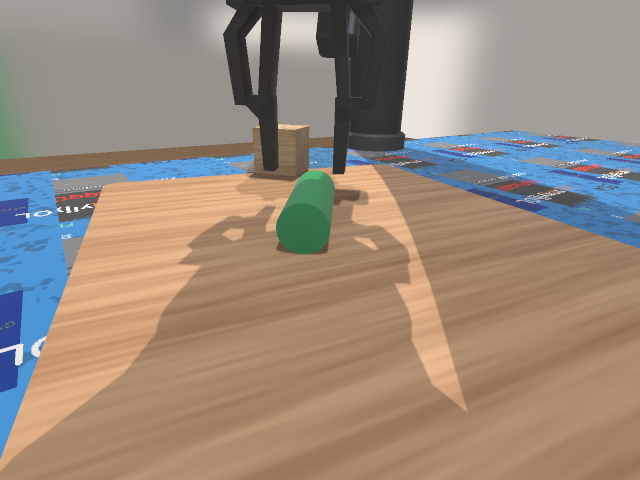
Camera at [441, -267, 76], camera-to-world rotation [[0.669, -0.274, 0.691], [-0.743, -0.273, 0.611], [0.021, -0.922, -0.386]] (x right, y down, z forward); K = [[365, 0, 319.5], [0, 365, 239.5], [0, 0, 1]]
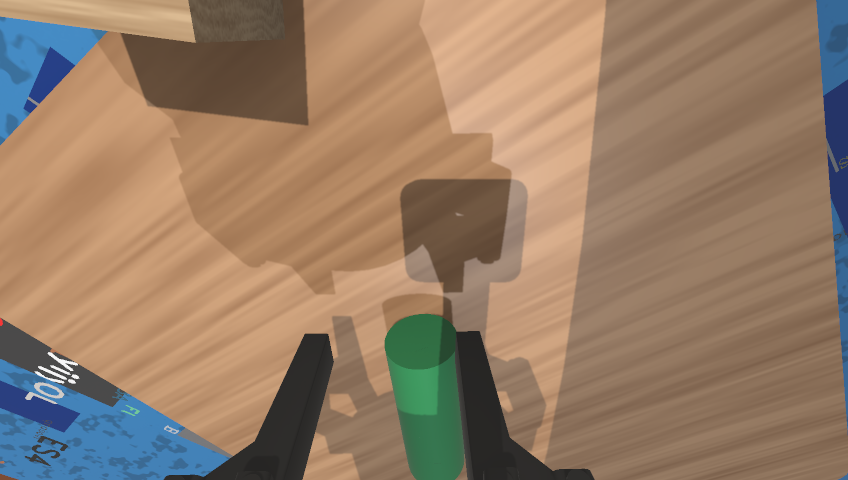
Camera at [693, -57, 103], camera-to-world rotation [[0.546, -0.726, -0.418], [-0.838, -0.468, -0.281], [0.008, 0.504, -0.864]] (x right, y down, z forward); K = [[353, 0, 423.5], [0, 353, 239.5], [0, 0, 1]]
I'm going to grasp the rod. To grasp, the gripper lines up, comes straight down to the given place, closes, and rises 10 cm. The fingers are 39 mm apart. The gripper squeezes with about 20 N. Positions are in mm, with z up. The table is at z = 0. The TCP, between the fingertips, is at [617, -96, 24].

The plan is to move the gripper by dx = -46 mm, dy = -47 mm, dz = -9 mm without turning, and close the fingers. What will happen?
It's held firmly, and lifts cleanly.

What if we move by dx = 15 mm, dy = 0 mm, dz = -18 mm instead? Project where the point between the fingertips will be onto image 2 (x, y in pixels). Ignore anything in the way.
[420, 281]

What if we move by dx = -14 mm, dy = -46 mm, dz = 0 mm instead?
[482, 418]

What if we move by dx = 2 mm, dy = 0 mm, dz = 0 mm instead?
[397, 342]

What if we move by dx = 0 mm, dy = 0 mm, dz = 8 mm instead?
[391, 369]
